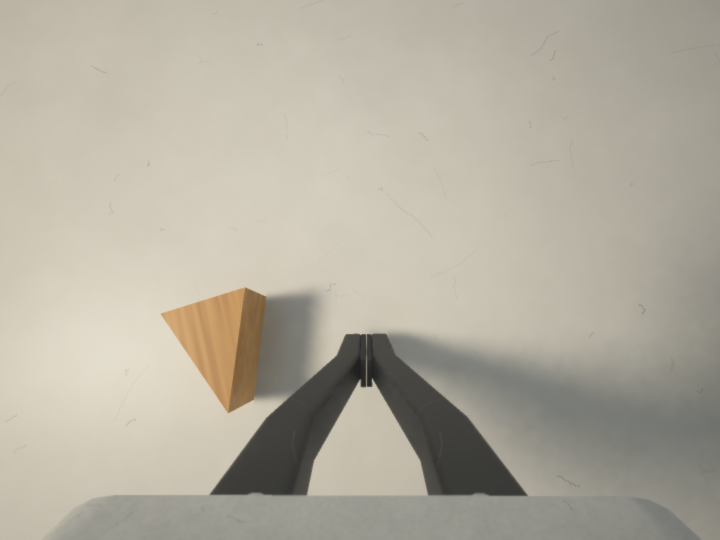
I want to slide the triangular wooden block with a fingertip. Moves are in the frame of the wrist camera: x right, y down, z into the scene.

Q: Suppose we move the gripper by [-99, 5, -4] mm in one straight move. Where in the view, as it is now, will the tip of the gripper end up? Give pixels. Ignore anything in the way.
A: [147, 358]

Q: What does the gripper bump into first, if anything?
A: The triangular wooden block
